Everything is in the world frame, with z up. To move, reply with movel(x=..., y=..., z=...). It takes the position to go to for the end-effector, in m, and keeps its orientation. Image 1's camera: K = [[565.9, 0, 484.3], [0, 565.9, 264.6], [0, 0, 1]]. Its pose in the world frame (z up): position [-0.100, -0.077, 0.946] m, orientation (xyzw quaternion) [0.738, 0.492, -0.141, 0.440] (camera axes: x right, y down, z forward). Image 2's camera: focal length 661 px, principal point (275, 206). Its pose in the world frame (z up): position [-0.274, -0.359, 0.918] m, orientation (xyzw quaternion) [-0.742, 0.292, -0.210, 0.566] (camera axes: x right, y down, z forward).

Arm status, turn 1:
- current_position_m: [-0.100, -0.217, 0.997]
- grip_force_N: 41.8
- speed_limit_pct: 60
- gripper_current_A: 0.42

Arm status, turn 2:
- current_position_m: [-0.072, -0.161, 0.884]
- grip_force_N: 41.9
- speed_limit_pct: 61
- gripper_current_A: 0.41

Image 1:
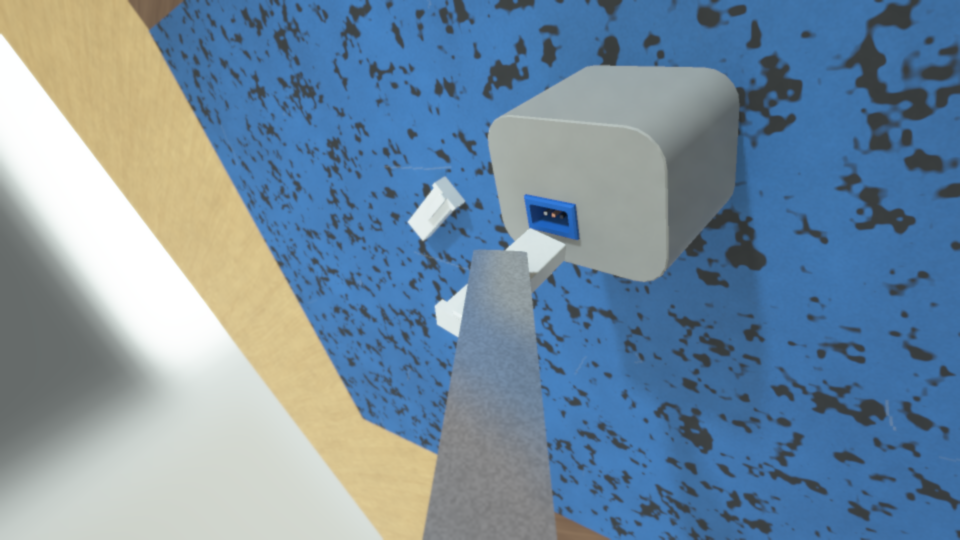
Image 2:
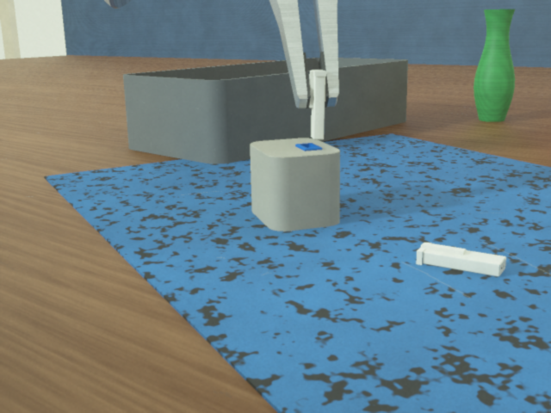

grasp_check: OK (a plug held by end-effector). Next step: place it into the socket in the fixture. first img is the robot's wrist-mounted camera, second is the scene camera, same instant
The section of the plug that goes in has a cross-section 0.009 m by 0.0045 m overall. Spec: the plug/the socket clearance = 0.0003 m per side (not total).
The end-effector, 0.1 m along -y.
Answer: movel(x=-0.072, y=-0.261, z=0.884)
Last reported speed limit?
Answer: 61%
